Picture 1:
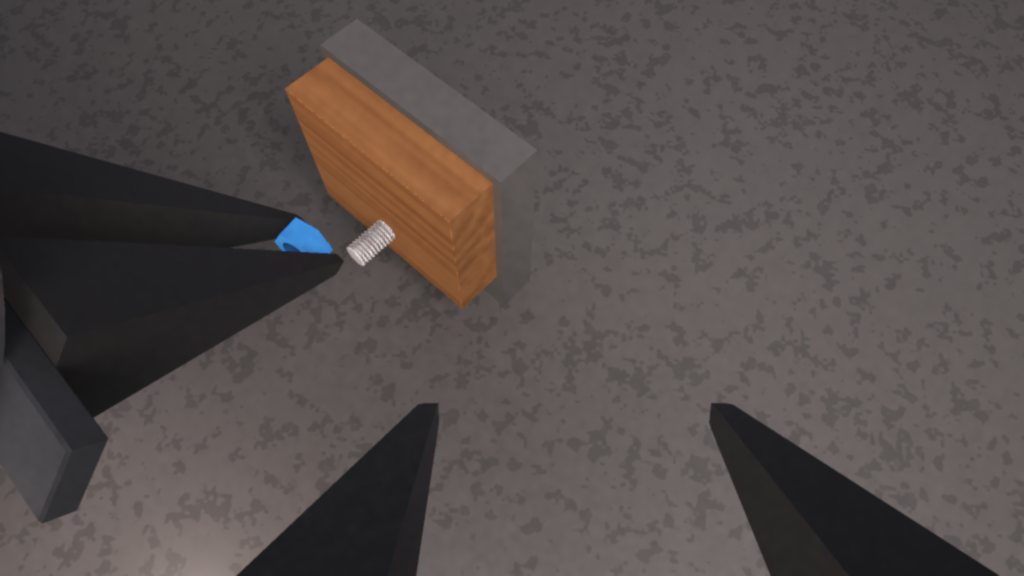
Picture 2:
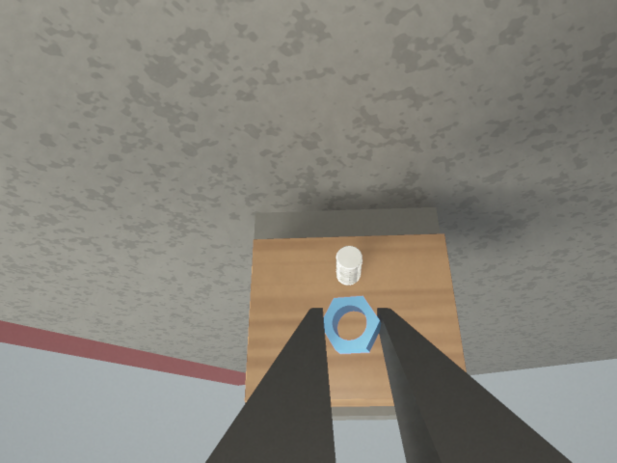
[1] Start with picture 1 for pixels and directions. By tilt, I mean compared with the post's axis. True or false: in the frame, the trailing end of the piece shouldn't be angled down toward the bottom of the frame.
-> True
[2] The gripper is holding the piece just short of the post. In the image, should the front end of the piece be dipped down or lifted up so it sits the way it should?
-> down
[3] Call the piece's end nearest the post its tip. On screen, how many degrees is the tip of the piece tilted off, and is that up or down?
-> 7.4°, up
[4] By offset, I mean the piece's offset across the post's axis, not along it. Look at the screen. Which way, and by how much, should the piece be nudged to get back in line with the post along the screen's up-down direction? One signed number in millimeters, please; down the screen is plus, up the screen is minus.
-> +12.3 mm
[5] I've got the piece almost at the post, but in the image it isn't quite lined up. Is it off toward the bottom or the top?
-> top
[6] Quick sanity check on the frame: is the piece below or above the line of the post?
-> Above
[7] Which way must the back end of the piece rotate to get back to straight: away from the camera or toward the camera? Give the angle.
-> Away from the camera, 9.8°
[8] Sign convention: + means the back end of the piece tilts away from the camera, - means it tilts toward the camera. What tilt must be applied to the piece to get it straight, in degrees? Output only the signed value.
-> +9.8
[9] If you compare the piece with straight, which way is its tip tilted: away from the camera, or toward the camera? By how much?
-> Away from the camera, 9.8 degrees
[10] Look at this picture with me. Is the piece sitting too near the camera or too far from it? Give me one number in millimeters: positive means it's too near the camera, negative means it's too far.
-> +20.8 mm
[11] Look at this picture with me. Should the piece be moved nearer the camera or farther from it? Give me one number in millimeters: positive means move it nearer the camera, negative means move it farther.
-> -20.8 mm
